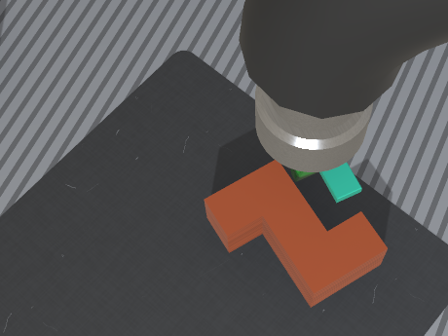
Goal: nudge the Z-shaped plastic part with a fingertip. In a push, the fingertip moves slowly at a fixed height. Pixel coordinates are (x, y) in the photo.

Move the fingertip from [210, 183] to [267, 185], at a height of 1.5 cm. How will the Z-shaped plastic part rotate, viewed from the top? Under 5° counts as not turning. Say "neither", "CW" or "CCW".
CW

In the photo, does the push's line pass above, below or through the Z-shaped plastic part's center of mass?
Above it

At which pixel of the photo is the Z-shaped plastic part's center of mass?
[293, 232]
